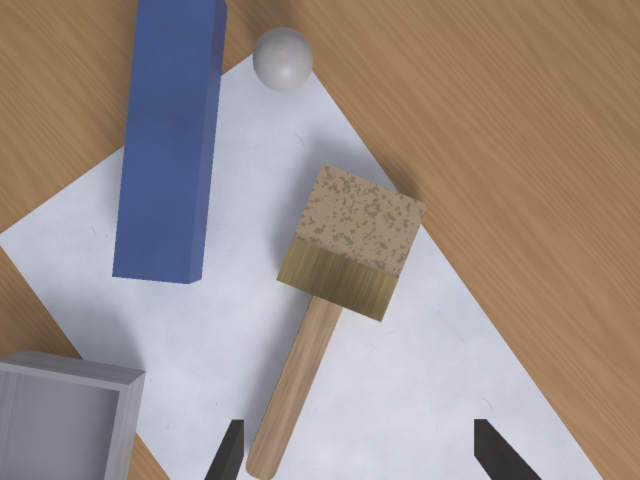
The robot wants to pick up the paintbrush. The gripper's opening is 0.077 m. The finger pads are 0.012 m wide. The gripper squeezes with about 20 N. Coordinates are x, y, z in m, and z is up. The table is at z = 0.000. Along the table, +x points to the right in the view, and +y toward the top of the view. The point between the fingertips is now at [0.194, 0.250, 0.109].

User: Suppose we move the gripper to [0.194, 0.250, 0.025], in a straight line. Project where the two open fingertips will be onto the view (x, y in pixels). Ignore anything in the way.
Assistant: [271, 362] and [415, 362]

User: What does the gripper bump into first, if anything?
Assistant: Nothing

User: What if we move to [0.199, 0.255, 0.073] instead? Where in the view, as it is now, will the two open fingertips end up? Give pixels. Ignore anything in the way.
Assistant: [270, 383] and [453, 383]

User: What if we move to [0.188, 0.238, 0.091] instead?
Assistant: [238, 447] and [442, 446]
